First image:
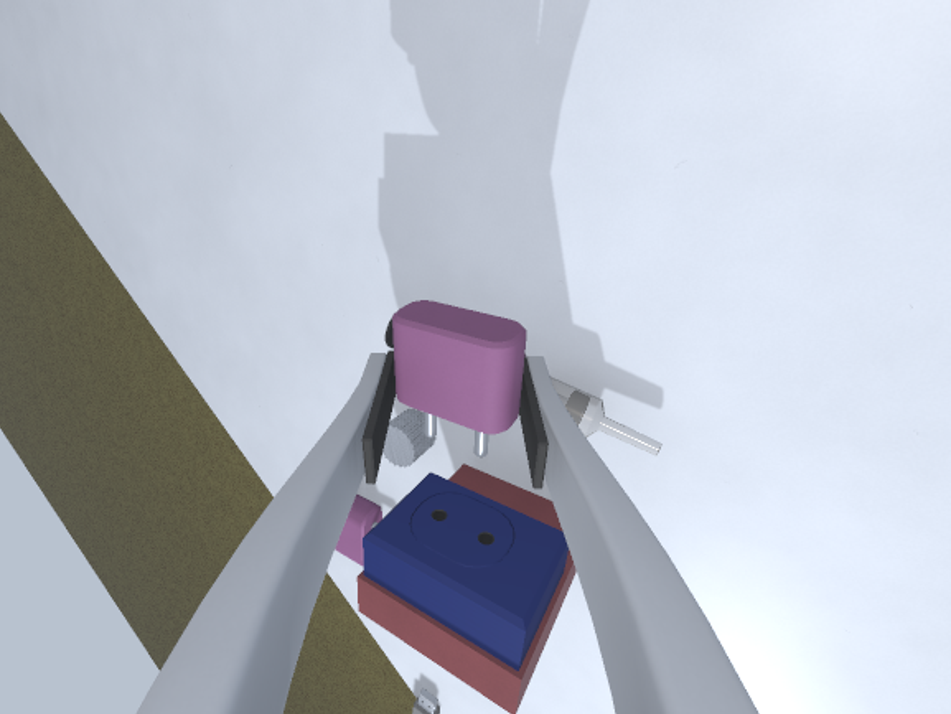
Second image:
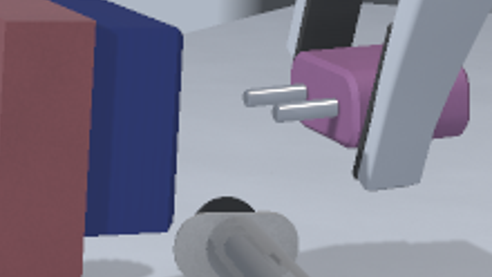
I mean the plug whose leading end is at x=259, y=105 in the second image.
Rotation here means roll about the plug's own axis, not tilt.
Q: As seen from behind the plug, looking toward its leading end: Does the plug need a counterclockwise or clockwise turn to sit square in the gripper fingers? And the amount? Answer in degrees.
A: 28.7° counterclockwise
